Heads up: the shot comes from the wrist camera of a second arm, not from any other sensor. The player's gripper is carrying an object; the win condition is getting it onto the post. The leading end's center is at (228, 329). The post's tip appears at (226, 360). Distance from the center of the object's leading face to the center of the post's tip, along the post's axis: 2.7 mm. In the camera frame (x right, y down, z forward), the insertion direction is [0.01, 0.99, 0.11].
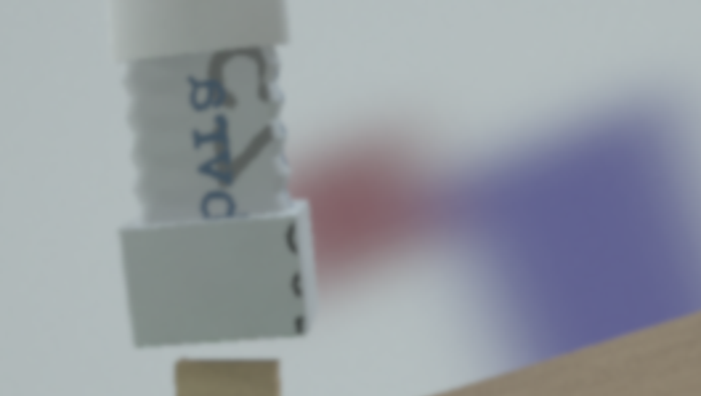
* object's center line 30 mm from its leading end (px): (196, 15)
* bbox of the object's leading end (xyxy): [130, 310, 319, 349]
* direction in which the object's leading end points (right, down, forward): [0.06, 0.97, 0.22]
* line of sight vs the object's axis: 76.3 degrees
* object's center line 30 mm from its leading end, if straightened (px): (222, 17)
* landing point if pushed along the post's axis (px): (229, 356)

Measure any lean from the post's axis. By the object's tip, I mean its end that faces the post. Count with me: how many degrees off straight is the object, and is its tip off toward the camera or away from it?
5.3 degrees, away from the camera.

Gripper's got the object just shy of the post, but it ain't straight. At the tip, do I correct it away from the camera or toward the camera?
Toward

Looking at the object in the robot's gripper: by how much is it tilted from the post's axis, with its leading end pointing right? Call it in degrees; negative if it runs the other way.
4.7

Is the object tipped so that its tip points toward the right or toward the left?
Its tip points toward the right.

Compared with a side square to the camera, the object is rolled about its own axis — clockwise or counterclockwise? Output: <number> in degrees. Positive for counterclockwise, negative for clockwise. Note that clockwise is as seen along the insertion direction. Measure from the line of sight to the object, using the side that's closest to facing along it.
-12.5
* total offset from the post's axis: 2.1 mm
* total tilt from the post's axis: 7.0 degrees
